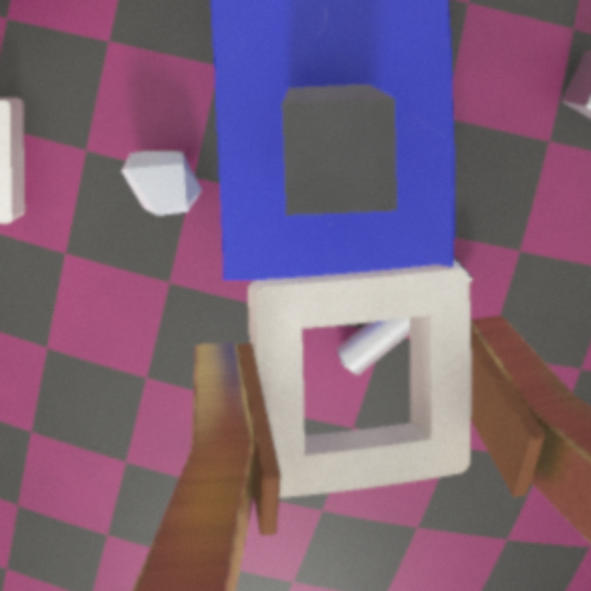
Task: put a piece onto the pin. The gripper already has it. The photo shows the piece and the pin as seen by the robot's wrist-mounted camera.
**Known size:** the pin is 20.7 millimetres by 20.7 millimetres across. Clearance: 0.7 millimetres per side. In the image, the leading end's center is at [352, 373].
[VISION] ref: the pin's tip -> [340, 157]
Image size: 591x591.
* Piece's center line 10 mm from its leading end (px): [366, 384]
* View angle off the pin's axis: 9 deg
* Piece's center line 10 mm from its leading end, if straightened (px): [355, 397]
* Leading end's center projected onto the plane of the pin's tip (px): [349, 353]
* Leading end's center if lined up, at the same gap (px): [342, 165]
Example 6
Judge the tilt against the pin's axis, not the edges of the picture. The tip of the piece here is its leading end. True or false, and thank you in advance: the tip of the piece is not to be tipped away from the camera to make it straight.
True
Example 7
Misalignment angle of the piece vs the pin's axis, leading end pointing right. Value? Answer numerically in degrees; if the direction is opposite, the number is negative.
-13
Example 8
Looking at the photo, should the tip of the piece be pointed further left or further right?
It should be pointed further right.
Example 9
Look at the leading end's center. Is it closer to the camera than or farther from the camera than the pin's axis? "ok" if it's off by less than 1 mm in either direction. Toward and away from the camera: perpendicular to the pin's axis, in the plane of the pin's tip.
Farther
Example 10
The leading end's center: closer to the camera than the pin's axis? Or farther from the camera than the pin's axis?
Farther
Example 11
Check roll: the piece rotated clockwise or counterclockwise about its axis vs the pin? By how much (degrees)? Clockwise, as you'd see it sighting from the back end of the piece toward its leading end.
0 deg
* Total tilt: 16 deg
